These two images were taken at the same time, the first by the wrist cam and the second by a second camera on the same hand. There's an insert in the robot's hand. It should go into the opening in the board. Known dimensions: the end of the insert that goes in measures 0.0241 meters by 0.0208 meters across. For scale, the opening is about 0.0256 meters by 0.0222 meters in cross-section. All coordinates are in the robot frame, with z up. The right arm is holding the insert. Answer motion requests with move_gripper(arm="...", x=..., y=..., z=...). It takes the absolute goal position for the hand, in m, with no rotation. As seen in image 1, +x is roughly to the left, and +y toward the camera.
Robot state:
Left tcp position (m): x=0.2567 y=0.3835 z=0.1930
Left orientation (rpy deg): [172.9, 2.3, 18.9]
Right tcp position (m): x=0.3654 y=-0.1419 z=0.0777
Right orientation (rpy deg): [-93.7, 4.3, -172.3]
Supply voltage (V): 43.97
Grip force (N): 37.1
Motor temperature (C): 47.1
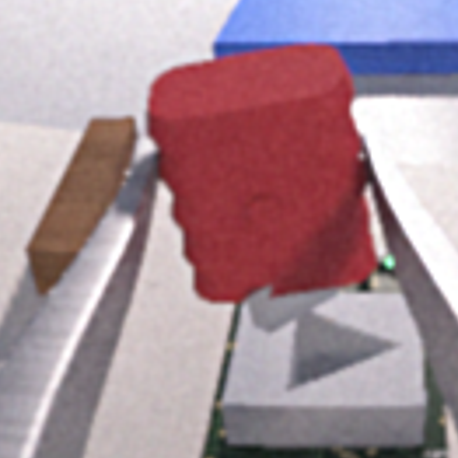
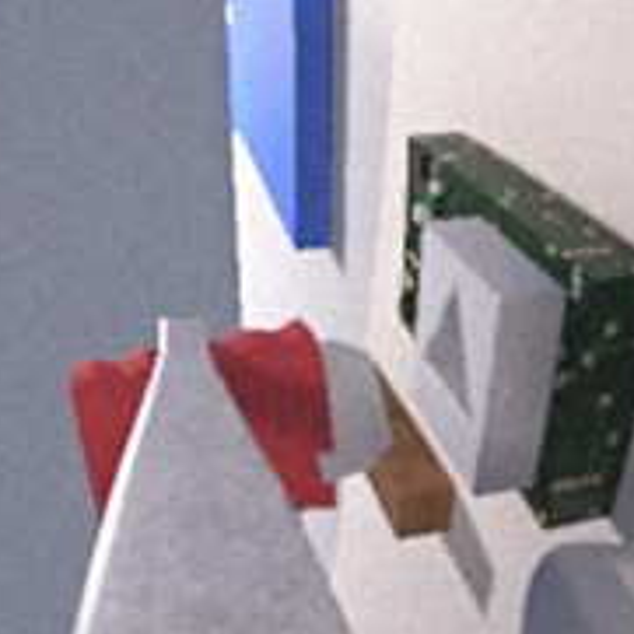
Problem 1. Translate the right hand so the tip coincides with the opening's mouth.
move_gripper(arm="right", x=0.3592, y=-0.1438, z=0.0630)
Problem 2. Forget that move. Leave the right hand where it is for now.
move_gripper(arm="right", x=0.3654, y=-0.1419, z=0.0777)
